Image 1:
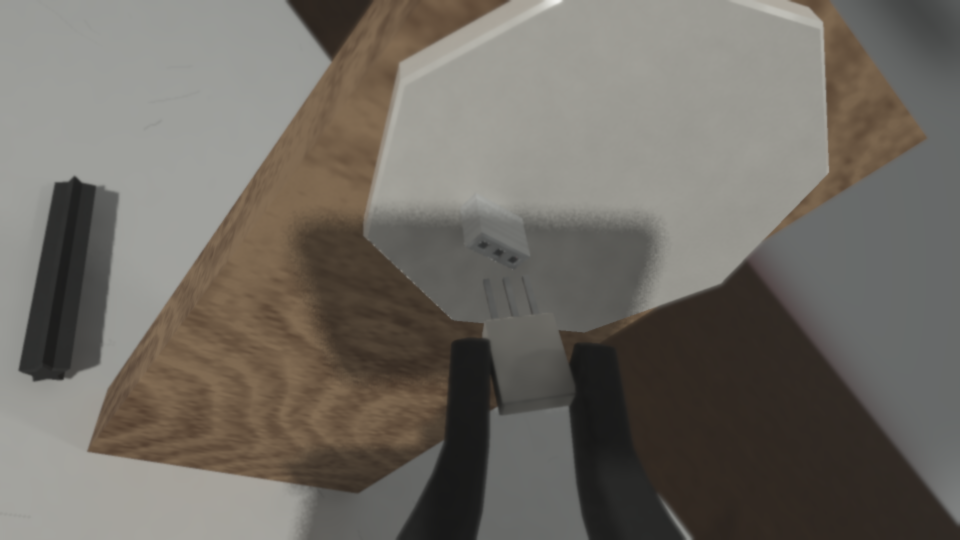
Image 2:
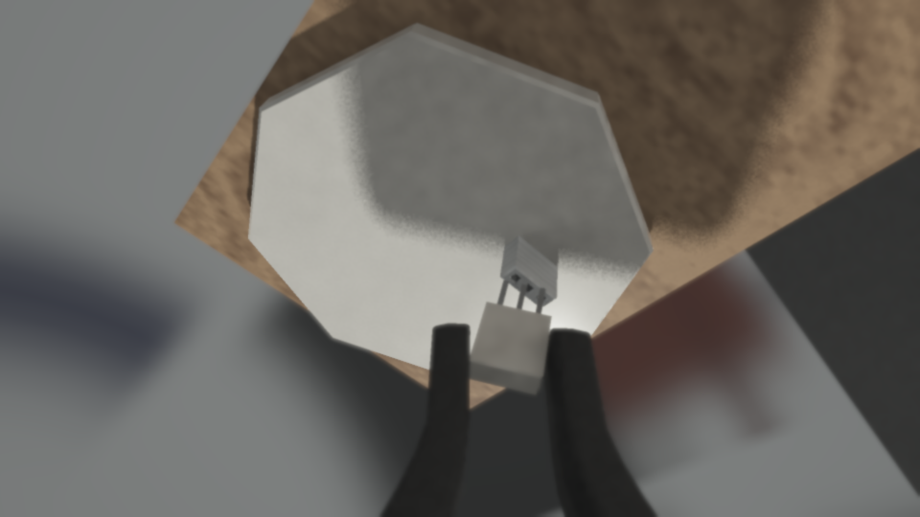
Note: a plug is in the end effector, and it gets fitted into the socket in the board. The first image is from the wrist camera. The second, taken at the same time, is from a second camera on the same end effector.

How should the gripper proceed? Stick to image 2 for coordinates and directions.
Swing the plug's tail end 4° right and 4° farther from the camera, pivoting on its tip. Roll it 36° clockwise, as seen from its tail end. Move the plug 0.09 cm right and 0.32 cm farther from the camera. Then guide it straight in.

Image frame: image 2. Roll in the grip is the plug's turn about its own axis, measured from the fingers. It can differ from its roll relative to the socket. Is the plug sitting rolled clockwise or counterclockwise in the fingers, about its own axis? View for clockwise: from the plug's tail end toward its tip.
clockwise
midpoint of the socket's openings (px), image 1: (498, 253)
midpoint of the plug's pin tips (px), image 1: (505, 278)
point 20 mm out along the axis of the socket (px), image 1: (515, 352)
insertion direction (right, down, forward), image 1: [-0.11, -0.77, 0.63]
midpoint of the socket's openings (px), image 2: (528, 288)
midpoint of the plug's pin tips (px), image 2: (524, 286)
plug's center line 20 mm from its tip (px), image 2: (507, 361)
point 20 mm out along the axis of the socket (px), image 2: (521, 367)
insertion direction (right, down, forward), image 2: [0.15, -0.62, 0.77]
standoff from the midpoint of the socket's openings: 0.31 cm
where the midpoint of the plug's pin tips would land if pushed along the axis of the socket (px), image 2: (525, 275)
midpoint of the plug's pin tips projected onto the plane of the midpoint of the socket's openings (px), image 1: (503, 265)
